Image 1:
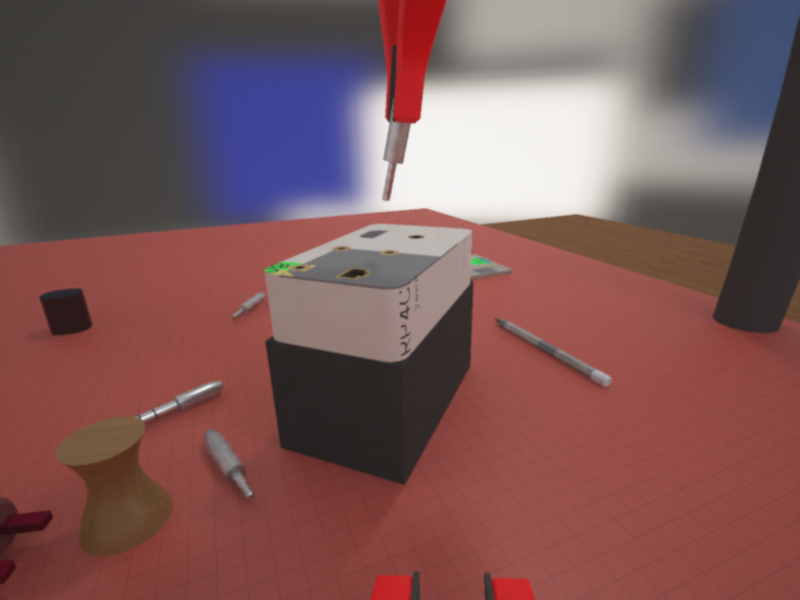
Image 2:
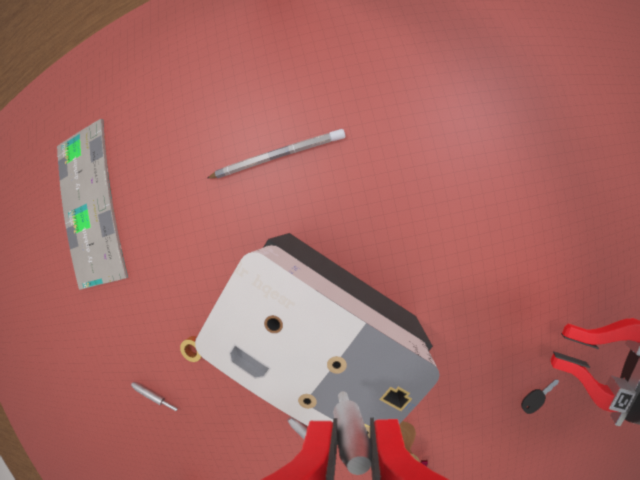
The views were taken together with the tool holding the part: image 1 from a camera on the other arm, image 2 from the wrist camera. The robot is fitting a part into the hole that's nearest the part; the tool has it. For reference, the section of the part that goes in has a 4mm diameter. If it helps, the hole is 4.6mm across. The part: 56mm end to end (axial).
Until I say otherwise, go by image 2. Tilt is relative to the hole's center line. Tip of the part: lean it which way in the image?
Right
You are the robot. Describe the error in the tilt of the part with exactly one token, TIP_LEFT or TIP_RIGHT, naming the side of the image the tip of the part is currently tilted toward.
TIP_LEFT
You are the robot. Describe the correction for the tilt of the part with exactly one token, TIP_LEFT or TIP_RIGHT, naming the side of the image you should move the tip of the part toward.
TIP_RIGHT
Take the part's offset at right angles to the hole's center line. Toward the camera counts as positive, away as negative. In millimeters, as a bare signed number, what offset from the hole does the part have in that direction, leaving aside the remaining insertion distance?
-1
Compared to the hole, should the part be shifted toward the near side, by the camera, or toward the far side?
Toward the near side, 1 mm.
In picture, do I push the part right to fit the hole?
No
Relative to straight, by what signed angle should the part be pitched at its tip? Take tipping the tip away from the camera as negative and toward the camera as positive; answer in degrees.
+12°
